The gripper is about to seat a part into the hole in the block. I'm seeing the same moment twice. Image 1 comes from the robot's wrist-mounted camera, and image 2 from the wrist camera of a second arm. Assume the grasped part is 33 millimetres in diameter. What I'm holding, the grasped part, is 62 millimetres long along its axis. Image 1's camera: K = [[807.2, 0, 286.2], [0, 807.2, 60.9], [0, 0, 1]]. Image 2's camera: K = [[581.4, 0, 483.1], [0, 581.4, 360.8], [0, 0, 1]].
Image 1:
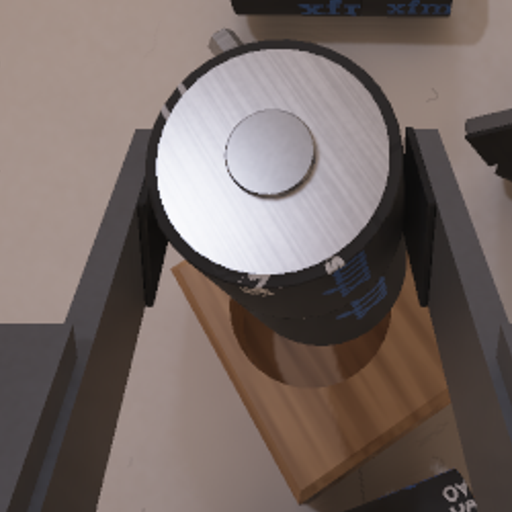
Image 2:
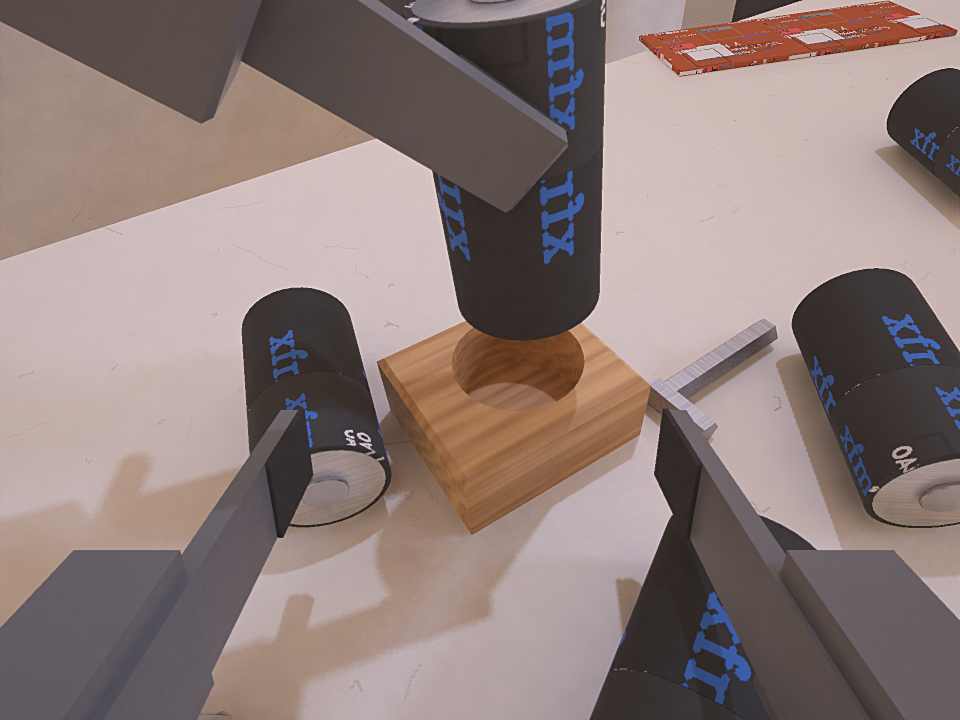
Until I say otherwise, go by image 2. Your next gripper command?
Swing the part's tail end 3° right and 2° closer to the camera, pivoting on its leading end. Shift the part 0.0029 m left and 0.0040 m farther from the camera. Then push it straight in.
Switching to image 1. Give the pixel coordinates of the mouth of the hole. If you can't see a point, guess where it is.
(309,301)
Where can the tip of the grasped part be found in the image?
(320,256)
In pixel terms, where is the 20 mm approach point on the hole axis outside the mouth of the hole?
(302,279)
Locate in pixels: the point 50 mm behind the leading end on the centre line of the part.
(283,180)
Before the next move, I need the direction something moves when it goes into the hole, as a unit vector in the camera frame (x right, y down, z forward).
[0.10, 0.48, 0.87]
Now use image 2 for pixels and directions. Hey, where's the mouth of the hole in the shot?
(517,358)
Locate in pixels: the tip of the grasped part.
(527,293)
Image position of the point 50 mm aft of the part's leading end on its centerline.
(508,66)
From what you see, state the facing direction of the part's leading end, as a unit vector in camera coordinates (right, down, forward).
[0.12, 0.71, 0.69]
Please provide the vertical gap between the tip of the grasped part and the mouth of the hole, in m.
0.0262 m
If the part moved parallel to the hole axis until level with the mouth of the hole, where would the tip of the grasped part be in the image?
(528,369)
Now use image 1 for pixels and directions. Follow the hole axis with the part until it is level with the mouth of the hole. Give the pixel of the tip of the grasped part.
(327,288)
